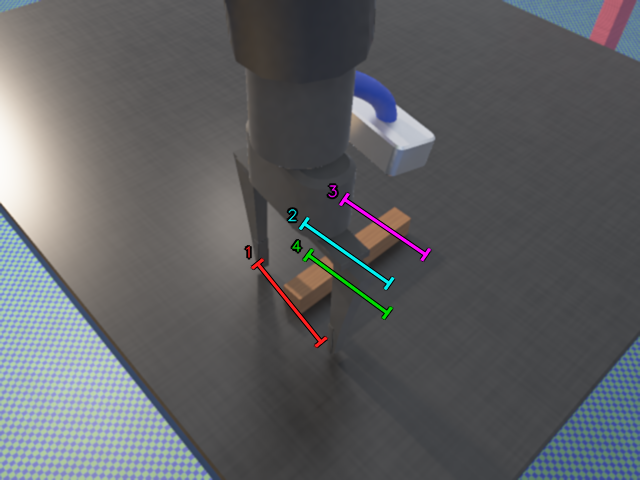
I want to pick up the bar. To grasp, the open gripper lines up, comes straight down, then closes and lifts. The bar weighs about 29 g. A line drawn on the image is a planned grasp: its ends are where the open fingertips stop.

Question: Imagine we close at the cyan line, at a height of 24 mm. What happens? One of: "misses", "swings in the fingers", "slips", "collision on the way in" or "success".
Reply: misses
